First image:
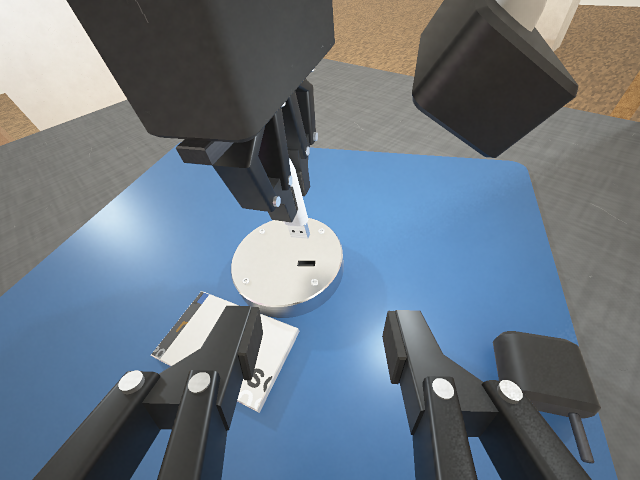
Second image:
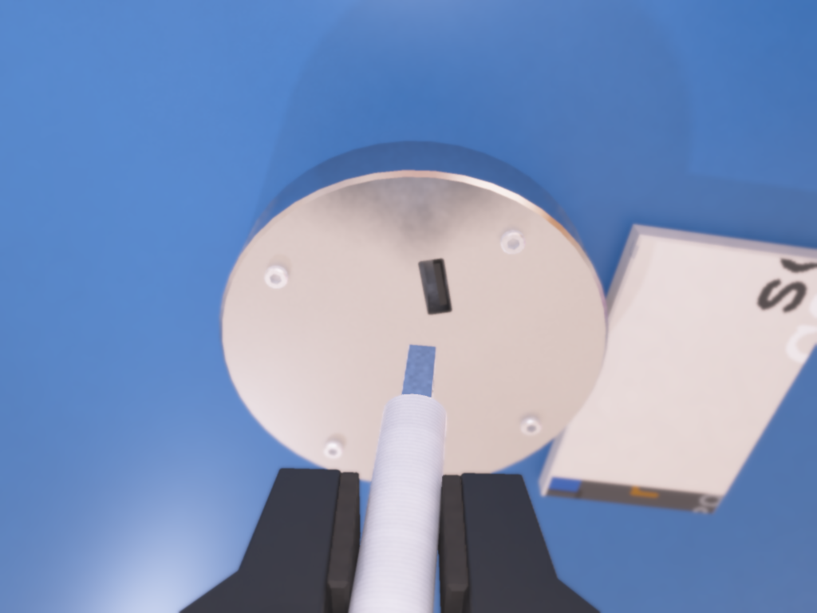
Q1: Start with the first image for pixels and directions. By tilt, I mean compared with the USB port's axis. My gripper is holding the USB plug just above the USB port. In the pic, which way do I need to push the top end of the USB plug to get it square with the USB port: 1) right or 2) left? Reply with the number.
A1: 1
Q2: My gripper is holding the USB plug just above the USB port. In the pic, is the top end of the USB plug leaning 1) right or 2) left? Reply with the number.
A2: 2
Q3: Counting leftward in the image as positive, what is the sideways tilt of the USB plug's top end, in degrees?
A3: 2°
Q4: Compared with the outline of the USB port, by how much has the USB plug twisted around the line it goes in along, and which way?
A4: Clockwise, 11°.
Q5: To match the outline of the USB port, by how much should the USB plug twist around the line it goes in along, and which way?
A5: Anticlockwise, 11°.
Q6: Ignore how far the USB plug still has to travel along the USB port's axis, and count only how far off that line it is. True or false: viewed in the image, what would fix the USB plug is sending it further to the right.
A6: False
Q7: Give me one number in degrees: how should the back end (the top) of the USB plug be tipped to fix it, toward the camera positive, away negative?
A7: +7°
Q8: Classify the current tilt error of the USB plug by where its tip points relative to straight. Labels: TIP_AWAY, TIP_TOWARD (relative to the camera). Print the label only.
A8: TIP_TOWARD
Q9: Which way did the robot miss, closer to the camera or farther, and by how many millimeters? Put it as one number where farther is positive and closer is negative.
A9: +2.9 mm
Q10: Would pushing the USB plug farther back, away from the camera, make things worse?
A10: Yes
